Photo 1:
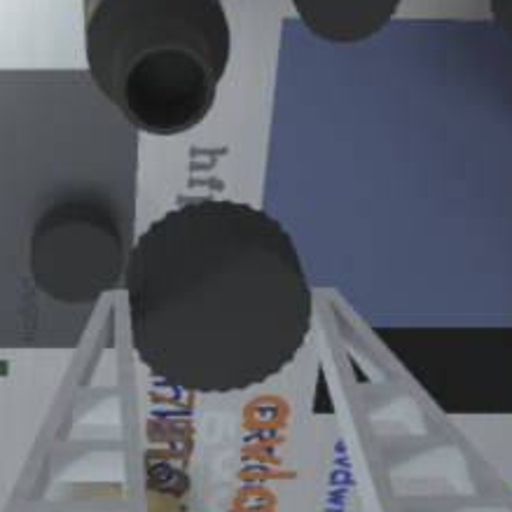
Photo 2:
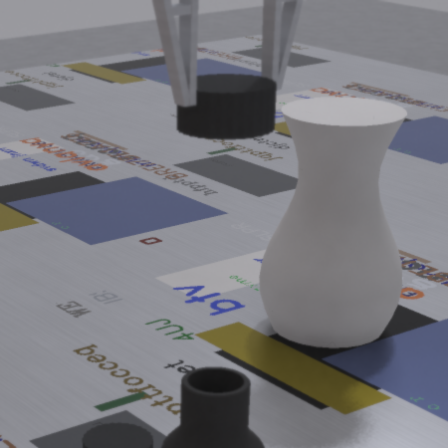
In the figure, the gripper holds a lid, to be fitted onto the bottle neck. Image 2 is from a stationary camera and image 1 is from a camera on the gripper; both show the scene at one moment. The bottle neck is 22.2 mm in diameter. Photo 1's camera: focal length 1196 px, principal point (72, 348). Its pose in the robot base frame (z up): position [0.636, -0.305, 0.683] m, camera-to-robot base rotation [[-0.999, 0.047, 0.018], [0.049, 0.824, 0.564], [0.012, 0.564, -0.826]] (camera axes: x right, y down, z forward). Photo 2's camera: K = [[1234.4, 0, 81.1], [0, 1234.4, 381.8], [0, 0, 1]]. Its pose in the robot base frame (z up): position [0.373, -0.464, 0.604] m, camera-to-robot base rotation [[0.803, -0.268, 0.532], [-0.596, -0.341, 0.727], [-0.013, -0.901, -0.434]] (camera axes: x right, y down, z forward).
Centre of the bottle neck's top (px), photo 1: (166, 89)
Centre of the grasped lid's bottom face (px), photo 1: (211, 276)
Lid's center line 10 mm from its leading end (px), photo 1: (217, 310)
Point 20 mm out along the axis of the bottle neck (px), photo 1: (174, 127)
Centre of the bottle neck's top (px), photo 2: (215, 380)
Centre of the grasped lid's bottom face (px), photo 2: (225, 128)
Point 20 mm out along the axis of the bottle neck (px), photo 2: (218, 322)
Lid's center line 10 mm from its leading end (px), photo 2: (226, 93)
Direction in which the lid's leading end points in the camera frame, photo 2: [0.02, 0.91, 0.42]
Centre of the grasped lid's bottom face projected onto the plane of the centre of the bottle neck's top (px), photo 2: (215, 382)
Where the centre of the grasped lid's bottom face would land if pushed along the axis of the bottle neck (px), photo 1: (171, 84)
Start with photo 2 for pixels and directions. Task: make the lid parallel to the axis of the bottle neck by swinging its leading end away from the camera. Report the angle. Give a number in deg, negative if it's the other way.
1.0
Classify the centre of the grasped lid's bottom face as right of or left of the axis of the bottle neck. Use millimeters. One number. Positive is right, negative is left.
0
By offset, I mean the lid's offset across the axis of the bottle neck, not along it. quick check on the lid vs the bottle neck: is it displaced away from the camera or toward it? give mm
toward the camera, 2 mm
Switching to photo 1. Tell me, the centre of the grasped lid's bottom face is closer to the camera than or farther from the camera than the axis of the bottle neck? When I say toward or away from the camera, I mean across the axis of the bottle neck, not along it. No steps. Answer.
Closer
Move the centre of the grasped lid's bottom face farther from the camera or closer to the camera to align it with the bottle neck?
Farther
